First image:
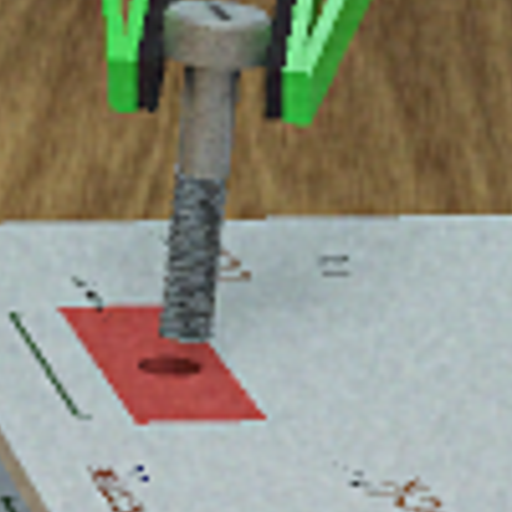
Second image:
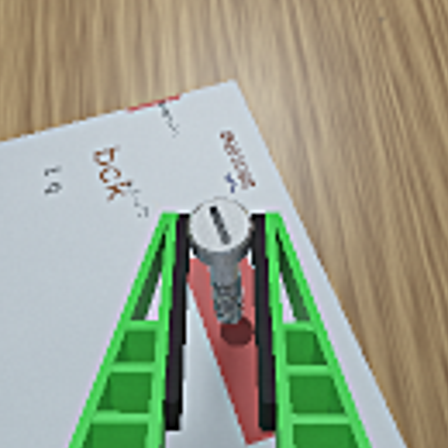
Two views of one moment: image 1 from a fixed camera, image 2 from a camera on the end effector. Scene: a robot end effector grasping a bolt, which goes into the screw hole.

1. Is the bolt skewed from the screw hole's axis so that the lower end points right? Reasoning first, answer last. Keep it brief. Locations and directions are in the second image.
Lower end at (229,311)
30 mm back along its center line: (221,240)
If it were straight, that would be at (230,236)
The difference has a component of 9.2 px left
At about 5.63 px/mm, that's 9.2 / 5.63 = 1.6 mm
Its back end leans asin(1.6 / 30) = 3° that way, so its lower end points right
Final answer: Yes
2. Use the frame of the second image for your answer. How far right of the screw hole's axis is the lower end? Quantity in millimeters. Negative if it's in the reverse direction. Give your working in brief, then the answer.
Lower end at (229,311), screw hole at (237,330)
Gap along the axis ≈ 4.2 mm
Pushed straight in, it lands at (229,320)
Its miss has a component of 8.3 px left
Scale that way ≈ 4.85 px/mm
Offset = 8.3 / 4.85 = 1.7 mm
Final answer: -1.7
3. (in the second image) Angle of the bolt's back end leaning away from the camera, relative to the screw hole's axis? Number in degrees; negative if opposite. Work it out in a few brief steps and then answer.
If it were straight, the bolt would be seen about 26° from end-on
It's seen about 24° from end-on
Its back end leans 26 - 24 = 2° toward the camera, so its lower end points away from the camera
Final answer: -2
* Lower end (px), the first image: (184,335)
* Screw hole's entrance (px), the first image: (170,366)
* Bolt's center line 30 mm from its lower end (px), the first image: (213,62)
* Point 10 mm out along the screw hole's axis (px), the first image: (174,276)
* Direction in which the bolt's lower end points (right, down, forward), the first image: [-0.10, 0.98, 0.18]
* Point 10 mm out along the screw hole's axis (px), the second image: (237,309)
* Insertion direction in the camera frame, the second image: [0.01, 0.62, 0.79]
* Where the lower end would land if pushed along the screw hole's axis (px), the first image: (183,373)
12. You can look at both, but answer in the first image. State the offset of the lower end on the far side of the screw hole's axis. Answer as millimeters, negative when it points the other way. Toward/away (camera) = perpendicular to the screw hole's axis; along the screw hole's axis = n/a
-2.3
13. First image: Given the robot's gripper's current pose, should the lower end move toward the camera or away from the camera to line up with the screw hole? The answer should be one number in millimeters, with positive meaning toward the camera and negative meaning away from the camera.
-2.3
